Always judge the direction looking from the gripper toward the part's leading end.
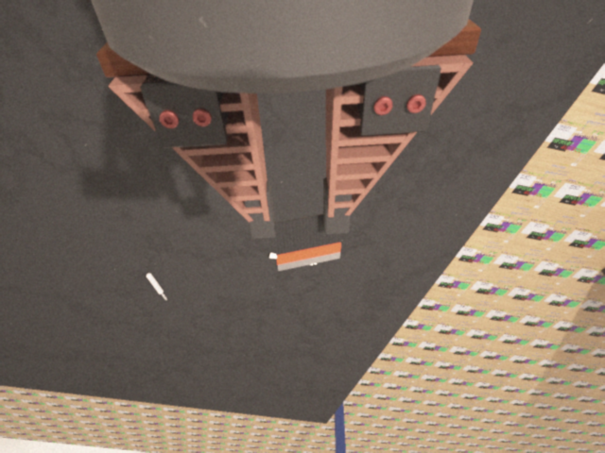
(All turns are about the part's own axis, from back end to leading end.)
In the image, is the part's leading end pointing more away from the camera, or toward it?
Away

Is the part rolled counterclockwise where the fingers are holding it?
Yes

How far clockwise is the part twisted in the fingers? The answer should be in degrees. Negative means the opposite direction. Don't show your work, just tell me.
-10.7
